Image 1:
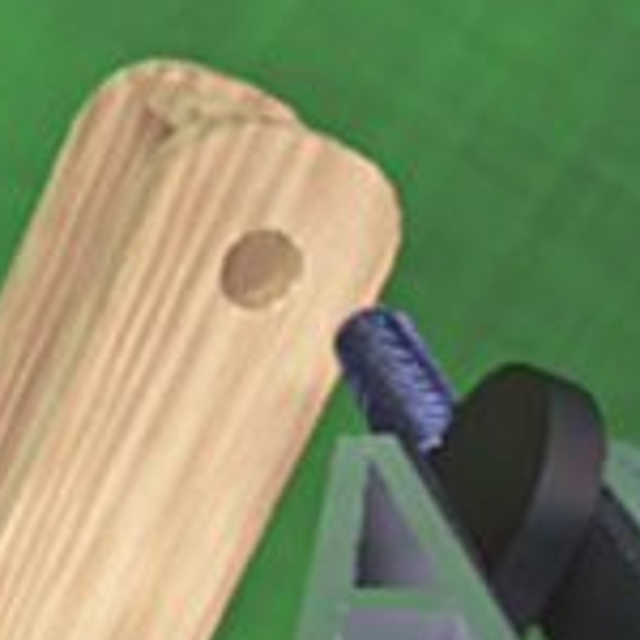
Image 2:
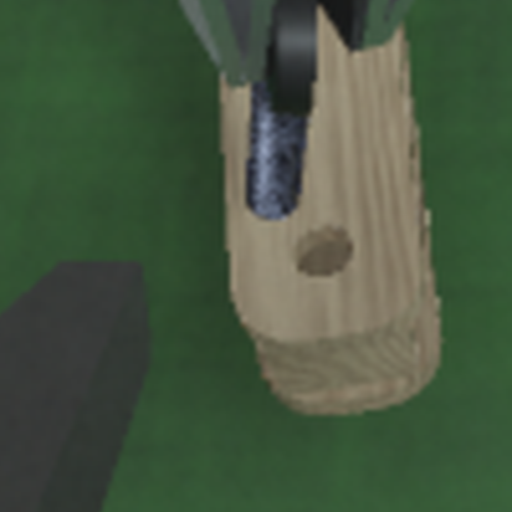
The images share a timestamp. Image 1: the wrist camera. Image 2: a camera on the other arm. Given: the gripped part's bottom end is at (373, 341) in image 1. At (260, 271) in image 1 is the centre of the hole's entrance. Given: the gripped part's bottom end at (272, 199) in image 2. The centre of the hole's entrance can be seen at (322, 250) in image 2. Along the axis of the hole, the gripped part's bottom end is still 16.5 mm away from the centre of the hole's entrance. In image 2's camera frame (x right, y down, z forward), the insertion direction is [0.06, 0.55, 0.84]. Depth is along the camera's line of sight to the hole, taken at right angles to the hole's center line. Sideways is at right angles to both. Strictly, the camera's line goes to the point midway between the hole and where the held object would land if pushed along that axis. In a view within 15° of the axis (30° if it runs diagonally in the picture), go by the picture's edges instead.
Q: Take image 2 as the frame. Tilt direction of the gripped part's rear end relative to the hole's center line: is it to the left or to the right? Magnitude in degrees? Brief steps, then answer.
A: Leading end at (272, 199)
30 mm back along its center line: (285, 55)
If it were straight, that would be at (228, 76)
The difference has a component of 60.3 px to the right
At about 7.87 px/mm, that's 60.3 / 7.87 = 7.7 mm
Its rear end leans asin(7.7 / 30) = 15° that way, so its leading end points to the left
So: 15° right
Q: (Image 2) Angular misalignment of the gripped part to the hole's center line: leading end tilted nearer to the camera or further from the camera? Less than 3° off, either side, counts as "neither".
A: neither
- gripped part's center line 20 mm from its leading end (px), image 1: (423, 433)
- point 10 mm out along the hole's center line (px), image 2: (311, 215)
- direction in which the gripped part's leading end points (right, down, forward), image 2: [-0.17, 0.64, 0.75]
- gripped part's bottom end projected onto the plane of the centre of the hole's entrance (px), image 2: (293, 258)
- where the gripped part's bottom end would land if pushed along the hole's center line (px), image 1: (298, 278)
